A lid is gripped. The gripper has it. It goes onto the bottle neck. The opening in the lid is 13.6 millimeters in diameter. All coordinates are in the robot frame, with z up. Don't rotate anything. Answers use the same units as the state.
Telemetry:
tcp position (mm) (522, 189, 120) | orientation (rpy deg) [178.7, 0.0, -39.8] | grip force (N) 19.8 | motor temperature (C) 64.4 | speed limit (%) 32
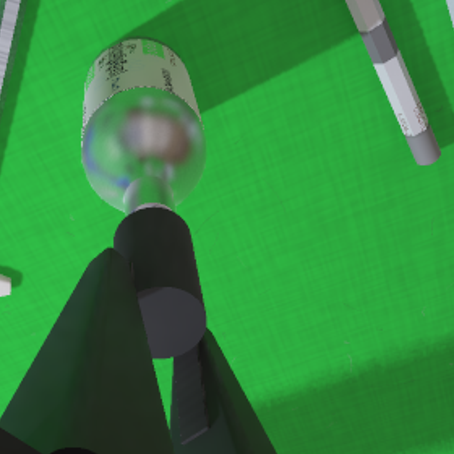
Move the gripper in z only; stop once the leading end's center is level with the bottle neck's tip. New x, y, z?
(522, 189, 113)
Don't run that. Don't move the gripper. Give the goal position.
(522, 189, 120)
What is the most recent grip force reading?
19.8 N
